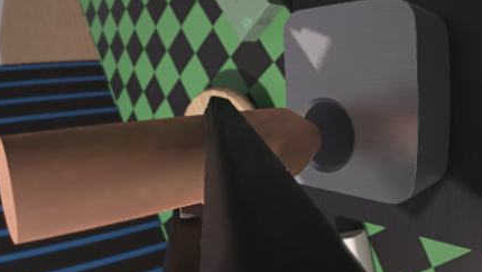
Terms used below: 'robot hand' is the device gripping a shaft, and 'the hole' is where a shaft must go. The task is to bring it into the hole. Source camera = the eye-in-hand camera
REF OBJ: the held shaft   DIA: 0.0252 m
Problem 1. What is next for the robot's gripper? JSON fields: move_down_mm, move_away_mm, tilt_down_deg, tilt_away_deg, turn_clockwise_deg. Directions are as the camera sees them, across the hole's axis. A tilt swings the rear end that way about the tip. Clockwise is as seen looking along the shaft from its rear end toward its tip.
{"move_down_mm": -0.2, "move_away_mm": 0.1, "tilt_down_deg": 0, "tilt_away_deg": 0, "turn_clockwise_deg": 0}

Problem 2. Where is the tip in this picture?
(307, 138)

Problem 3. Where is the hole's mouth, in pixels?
(324, 135)

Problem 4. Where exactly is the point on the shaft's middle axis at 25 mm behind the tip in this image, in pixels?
(262, 146)

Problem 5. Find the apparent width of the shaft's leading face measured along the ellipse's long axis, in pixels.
35

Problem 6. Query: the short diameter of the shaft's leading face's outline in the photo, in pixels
26

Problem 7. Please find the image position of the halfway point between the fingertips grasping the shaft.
(200, 150)

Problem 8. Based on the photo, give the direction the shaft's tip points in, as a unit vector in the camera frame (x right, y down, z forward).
[0.85, -0.13, 0.51]

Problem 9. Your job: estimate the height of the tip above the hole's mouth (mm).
11.2

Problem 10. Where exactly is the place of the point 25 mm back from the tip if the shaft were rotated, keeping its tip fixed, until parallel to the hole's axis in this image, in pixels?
(262, 147)

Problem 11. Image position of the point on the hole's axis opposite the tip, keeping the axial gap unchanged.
(307, 138)

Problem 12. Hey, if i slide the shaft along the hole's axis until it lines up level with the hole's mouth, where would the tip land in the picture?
(324, 135)

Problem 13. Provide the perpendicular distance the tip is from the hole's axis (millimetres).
0.2
